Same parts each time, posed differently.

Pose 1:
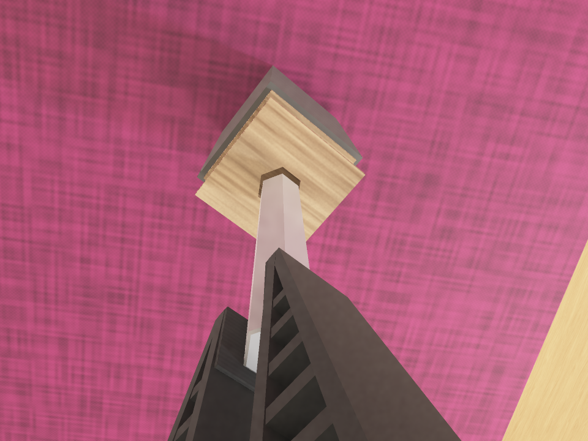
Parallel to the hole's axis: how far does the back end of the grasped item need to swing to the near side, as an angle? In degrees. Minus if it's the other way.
0
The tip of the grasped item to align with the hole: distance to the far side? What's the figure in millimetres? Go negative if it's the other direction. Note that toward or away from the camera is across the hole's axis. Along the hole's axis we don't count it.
0.0

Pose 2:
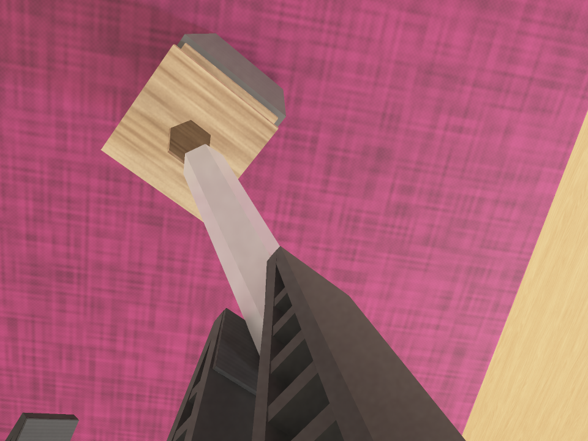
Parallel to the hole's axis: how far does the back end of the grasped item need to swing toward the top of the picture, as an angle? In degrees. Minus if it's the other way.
9
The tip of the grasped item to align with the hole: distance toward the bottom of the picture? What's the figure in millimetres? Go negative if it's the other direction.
-4.4

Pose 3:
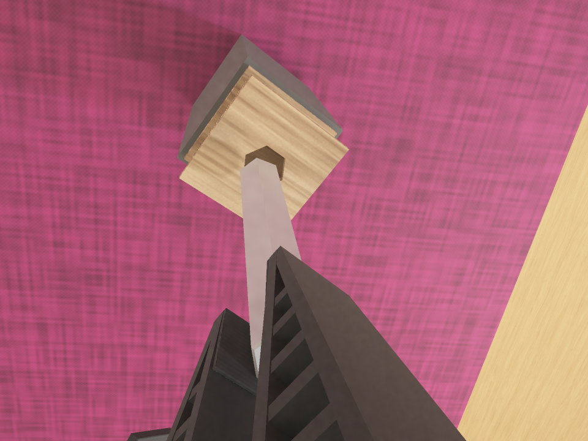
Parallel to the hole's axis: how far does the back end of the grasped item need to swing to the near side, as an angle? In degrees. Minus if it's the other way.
0
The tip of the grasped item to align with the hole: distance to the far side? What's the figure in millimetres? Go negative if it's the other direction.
-0.4

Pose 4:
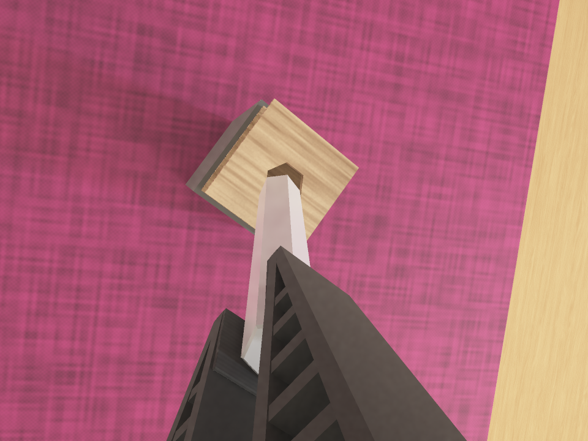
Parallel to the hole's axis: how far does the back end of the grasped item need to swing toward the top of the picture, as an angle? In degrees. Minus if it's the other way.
15
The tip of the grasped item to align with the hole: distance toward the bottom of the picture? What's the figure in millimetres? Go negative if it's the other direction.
-2.5
